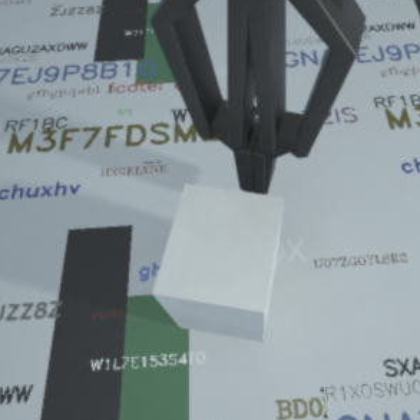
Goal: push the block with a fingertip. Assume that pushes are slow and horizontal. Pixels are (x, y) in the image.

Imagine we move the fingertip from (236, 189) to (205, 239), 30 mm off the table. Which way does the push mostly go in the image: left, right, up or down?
down

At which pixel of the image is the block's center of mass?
(226, 269)

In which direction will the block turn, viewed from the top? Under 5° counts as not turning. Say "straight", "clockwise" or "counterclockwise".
counterclockwise
